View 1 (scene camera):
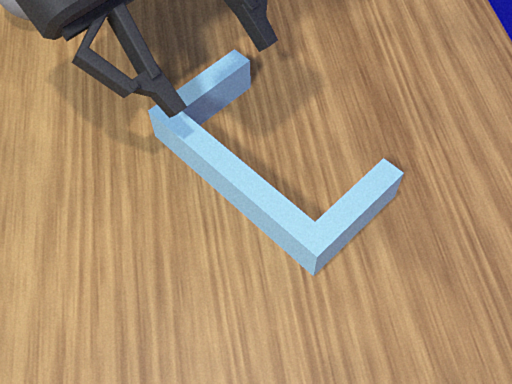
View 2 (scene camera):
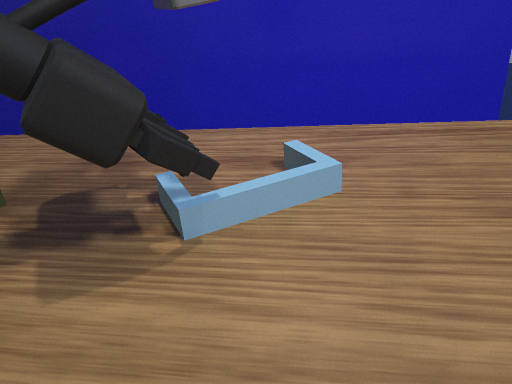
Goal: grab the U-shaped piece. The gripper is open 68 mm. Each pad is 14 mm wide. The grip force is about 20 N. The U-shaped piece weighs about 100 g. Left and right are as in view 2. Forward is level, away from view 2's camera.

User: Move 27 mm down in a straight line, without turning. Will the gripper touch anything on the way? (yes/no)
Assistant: yes
